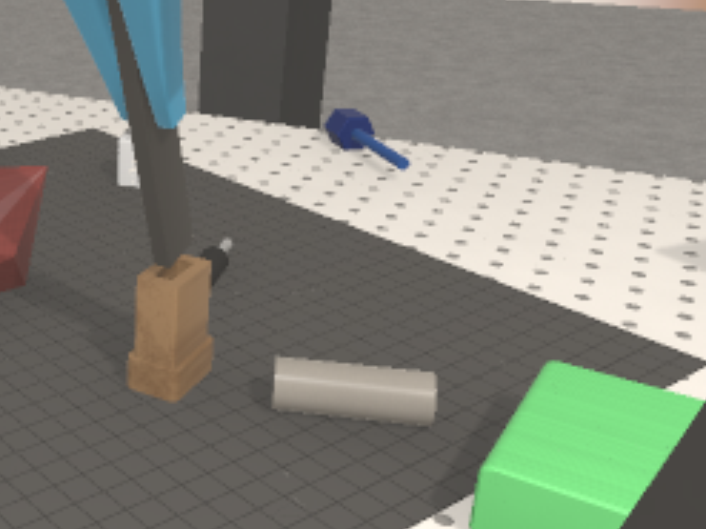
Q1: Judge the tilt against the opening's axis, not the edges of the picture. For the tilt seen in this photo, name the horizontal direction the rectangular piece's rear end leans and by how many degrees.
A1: Left, 9°

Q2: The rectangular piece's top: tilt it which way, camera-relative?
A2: Away from the camera.

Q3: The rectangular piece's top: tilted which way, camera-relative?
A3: Toward the camera.

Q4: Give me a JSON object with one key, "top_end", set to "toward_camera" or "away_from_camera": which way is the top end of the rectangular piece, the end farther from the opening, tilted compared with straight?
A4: {"top_end": "toward_camera"}
